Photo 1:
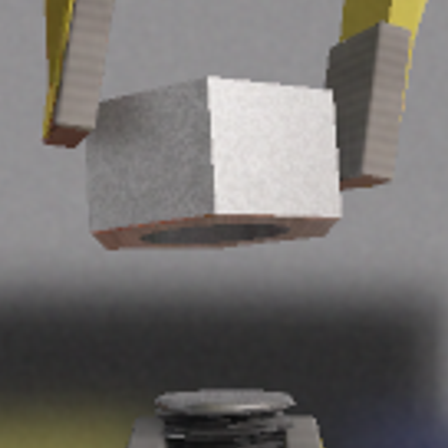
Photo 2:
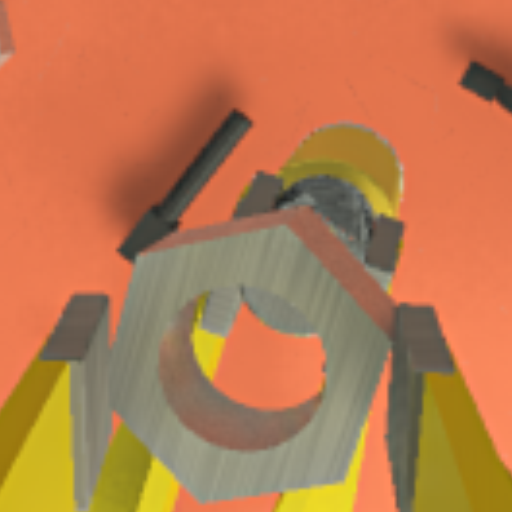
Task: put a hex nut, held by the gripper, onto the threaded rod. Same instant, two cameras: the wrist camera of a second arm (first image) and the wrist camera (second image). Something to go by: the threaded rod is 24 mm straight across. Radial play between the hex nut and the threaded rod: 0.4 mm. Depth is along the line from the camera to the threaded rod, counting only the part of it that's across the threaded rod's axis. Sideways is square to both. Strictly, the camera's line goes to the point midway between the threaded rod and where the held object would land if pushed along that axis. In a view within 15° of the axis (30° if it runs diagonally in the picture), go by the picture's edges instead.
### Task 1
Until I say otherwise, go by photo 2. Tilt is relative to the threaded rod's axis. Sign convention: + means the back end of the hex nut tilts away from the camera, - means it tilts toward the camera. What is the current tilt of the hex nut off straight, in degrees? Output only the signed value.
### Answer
-2.2
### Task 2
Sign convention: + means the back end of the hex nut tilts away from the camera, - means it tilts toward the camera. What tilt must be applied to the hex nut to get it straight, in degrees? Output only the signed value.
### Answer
+2.2
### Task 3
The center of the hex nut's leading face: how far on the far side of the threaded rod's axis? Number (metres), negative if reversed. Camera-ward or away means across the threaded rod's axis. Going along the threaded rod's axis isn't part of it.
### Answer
0.0034
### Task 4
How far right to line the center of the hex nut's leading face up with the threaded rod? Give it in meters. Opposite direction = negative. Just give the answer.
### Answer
0.0008
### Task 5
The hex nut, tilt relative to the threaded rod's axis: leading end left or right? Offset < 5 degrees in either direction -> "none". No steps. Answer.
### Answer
none
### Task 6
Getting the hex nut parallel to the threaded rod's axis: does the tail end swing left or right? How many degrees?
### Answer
right, 3.3 degrees
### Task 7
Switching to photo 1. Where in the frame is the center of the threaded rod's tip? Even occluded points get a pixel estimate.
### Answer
(224, 395)
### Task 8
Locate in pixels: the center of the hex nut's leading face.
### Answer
(215, 234)
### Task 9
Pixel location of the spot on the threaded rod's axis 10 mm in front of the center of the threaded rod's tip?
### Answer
(223, 335)
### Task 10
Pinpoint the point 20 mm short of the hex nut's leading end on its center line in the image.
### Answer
(208, 115)
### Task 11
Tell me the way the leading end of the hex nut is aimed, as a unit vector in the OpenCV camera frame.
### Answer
[0.06, 0.99, 0.11]
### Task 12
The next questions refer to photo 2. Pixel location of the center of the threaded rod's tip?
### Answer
(299, 277)
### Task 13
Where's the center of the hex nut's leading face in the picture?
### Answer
(267, 335)
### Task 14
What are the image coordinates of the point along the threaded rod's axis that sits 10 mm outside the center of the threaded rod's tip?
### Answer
(293, 291)
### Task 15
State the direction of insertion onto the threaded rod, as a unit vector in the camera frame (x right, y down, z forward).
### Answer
[0.15, -0.32, 0.93]
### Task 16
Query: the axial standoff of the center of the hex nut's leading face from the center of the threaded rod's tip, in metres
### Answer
0.0266 m
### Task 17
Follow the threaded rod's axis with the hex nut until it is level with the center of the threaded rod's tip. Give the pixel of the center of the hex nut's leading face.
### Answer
(288, 291)
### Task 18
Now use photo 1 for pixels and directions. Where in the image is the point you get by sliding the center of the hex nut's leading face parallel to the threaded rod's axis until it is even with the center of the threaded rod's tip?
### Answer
(217, 397)
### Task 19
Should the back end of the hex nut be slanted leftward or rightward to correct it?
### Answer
It should be slanted rightward.
